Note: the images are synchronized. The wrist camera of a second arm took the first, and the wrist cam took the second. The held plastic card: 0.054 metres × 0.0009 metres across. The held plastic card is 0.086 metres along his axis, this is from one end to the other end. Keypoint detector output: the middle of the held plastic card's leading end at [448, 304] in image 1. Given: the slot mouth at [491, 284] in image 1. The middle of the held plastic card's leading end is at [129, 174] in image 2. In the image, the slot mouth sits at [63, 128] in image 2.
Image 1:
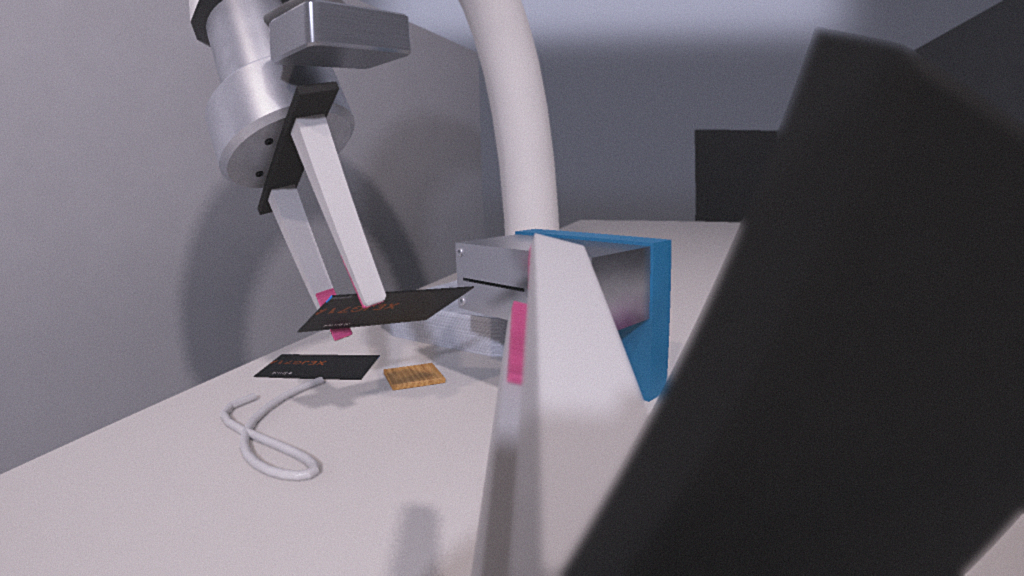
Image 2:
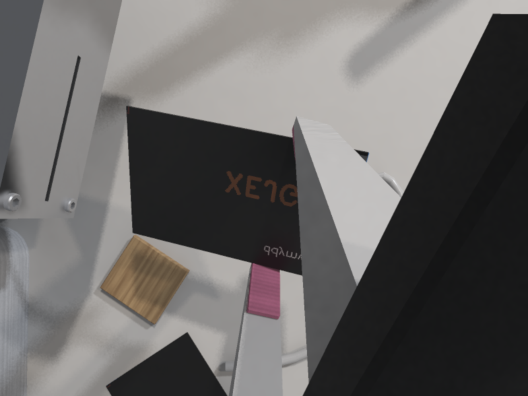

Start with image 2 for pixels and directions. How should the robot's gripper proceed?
Tilt the held plastic card's rear end 6° to the far side, pivoting on its tip. Twist it 30° clockwise, as seen from its rear end. Shift the held plastic card 12.4 mm toward the top of the picture and 8.6 mm to the near side. Then guide it straight in.
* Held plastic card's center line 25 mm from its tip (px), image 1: [413, 307]
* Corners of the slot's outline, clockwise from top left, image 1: [463, 277], [523, 288], [524, 292], [463, 280]
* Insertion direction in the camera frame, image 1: [0.73, -0.14, 0.67]
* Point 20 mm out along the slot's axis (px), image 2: [115, 138]
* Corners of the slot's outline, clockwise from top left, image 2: [77, 55], [80, 58], [48, 200], [44, 200]
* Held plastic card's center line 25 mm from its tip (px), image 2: [189, 188]
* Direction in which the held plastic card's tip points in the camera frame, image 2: [-0.97, -0.21, 0.15]
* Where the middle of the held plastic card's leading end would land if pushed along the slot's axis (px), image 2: [71, 162]
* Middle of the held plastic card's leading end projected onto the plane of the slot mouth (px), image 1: [479, 297]
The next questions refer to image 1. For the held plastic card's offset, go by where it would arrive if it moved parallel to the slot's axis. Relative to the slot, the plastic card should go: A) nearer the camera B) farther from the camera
A
